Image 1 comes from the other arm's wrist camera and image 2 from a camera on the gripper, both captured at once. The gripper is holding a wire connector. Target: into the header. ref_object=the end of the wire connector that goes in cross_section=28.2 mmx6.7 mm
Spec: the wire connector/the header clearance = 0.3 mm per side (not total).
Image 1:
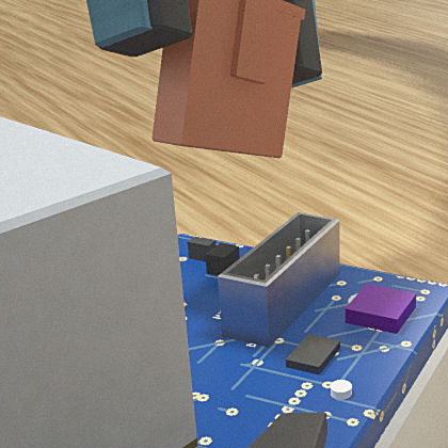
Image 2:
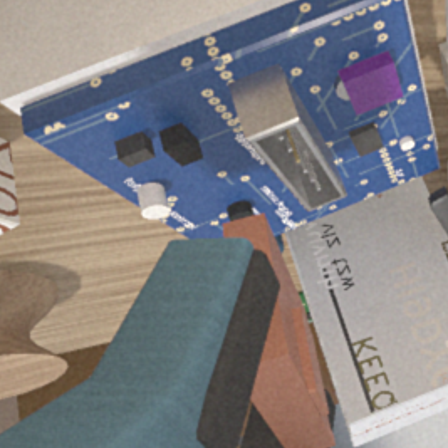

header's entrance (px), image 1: [283, 244]
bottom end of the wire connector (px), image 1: [221, 150]
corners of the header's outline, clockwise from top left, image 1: [226, 272], [299, 214], [331, 219], [263, 280]
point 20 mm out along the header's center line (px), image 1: [279, 142]
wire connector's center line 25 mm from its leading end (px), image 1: [239, 12]
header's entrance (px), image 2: [304, 172]
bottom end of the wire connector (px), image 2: [268, 271]
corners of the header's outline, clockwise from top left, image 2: [255, 141], [295, 125], [341, 196], [311, 208]
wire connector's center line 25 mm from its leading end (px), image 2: [287, 389]
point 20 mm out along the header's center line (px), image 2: [335, 261]
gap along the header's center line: 16.8 mm
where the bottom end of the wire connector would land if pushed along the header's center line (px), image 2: [245, 196]
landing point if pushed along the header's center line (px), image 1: [226, 233]

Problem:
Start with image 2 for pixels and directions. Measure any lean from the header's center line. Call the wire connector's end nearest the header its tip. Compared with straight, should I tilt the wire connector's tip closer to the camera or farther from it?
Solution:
Closer to the camera.

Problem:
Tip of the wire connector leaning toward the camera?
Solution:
No

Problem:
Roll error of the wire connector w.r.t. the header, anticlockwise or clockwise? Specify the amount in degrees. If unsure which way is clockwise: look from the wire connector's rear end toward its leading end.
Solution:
clockwise, 10°

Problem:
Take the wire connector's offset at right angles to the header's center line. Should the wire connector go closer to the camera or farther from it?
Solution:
Closer

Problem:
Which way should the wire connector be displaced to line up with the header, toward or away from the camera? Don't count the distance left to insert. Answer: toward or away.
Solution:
toward

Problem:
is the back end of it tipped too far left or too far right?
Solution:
left

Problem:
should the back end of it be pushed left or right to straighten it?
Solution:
right

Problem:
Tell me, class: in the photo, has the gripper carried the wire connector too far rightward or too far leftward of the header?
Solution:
It has carried it too far leftward.
